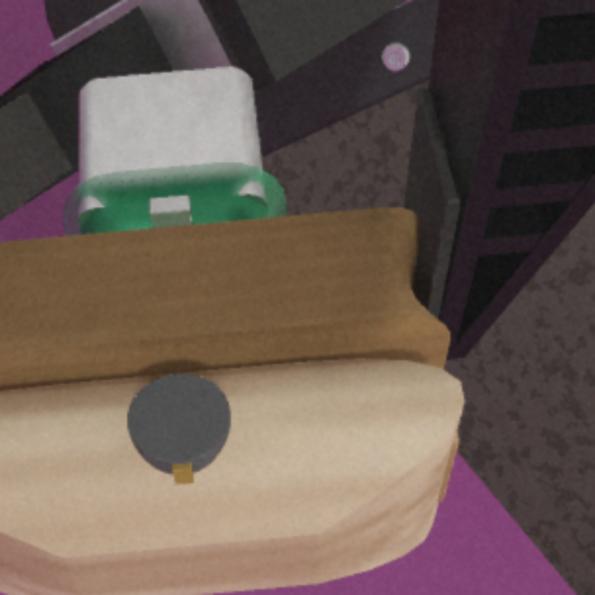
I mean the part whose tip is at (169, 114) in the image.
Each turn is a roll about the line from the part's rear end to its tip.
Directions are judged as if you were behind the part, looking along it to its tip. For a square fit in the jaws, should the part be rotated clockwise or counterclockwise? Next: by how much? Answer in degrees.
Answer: 0°
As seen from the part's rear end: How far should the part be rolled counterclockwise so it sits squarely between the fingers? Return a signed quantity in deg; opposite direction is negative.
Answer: 0
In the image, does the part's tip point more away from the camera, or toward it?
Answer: away
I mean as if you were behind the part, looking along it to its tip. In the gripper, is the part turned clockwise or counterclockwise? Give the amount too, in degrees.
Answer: 0°
